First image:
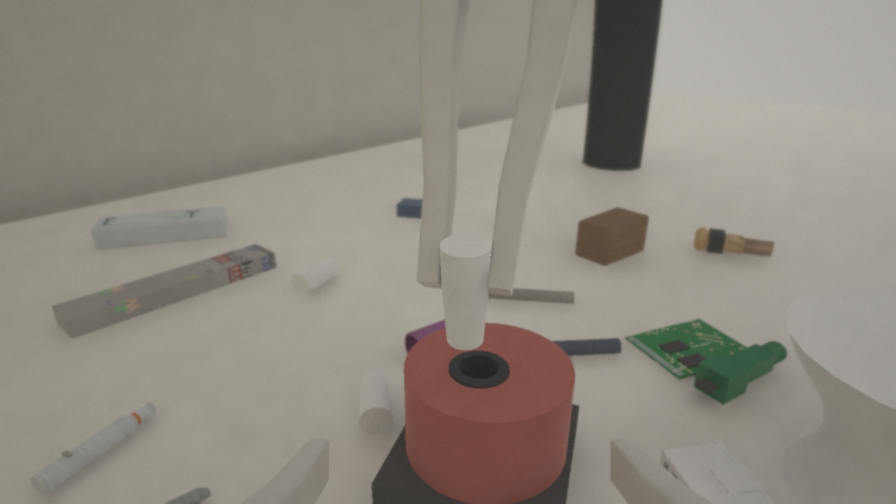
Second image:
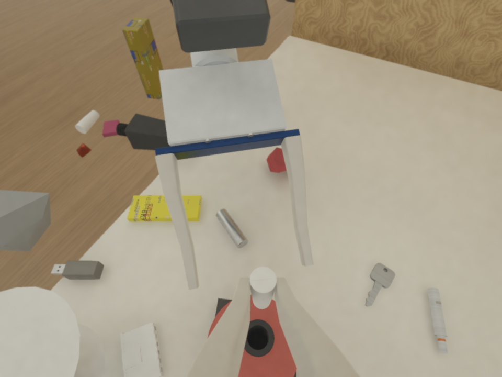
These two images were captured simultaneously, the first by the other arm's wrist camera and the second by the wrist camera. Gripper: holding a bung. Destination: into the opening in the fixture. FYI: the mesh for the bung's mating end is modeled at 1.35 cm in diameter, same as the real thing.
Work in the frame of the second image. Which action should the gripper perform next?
Tilt the bung's back end 5.6° down in the image, pivoting on its lower end. Move the bung 2.2 mm left and 18.3 mm down in the image. Then guide it straight in.
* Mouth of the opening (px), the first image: (479, 366)
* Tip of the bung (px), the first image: (465, 338)
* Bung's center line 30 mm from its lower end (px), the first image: (465, 252)
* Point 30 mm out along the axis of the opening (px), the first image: (481, 290)
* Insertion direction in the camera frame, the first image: [-0.01, 0.92, 0.40]
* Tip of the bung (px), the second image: (261, 299)
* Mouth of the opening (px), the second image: (257, 337)
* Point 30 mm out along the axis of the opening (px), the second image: (258, 330)
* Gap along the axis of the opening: 22.2 mm
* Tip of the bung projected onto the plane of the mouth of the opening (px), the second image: (260, 307)
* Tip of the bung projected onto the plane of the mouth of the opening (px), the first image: (463, 397)
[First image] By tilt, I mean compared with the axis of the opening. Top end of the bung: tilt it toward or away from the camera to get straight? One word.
away
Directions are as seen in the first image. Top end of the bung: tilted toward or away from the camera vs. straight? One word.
toward
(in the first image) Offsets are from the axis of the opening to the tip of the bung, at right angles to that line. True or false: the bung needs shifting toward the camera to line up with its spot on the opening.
False
